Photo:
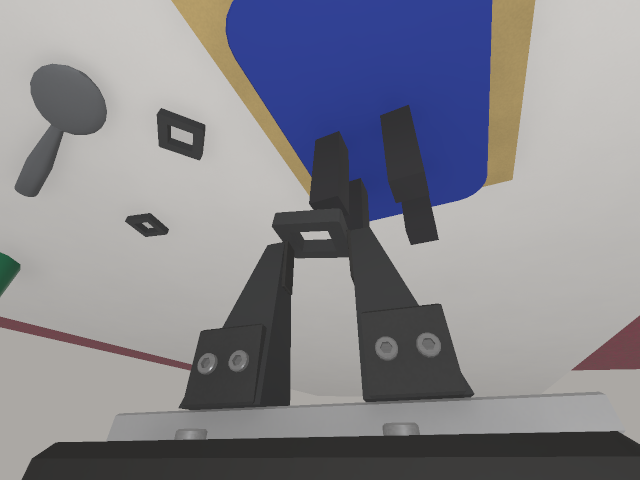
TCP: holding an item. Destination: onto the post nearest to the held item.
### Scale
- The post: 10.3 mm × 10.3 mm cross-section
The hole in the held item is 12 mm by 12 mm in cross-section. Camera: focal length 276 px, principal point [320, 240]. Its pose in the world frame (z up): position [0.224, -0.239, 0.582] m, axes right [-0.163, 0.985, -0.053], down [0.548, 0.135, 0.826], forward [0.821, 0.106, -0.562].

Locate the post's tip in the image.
[329, 209]
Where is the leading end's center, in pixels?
[316, 229]
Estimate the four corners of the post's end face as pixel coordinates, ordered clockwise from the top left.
[308, 203], [337, 195], [349, 215], [322, 221]
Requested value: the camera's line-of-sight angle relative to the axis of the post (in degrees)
49°
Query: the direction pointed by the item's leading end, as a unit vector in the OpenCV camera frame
[0.13, -0.85, 0.51]
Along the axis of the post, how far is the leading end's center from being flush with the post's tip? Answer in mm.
7.9 mm
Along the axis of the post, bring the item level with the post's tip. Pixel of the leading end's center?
[317, 210]
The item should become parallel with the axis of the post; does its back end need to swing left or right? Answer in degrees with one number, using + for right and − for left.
4
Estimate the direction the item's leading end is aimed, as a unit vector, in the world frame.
[-0.07, 0.07, -1.00]
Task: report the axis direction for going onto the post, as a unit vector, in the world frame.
[0.00, 0.00, -1.00]
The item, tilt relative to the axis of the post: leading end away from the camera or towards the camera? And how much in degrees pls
towards, 3°
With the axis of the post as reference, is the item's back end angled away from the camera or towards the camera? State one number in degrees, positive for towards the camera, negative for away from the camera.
-3
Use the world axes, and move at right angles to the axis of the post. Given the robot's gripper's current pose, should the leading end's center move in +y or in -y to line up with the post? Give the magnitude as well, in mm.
+y, 3.8 mm
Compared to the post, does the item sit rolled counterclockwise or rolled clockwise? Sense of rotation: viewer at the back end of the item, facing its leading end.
clockwise
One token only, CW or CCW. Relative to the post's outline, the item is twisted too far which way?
CW
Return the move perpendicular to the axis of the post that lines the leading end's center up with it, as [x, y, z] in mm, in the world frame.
[-1.6, 3.8, 0.0]
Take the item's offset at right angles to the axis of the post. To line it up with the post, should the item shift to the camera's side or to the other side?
the camera's side
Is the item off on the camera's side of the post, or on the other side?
the other side
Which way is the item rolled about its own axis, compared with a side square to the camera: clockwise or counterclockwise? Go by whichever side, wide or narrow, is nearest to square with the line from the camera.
counterclockwise
